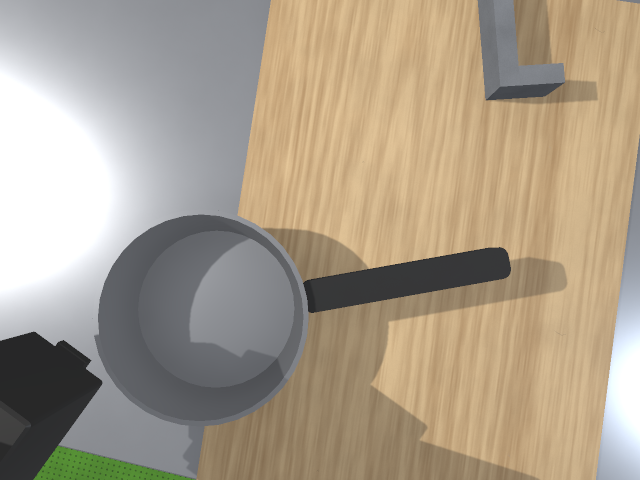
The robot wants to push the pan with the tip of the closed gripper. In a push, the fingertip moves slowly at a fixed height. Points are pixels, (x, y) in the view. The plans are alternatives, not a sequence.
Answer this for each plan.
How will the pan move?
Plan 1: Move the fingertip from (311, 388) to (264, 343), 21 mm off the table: It slides along with almost no turn.
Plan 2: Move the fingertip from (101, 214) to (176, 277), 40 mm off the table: It slides along with almost no turn.
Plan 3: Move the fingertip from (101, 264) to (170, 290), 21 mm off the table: It slides along with almost no turn.
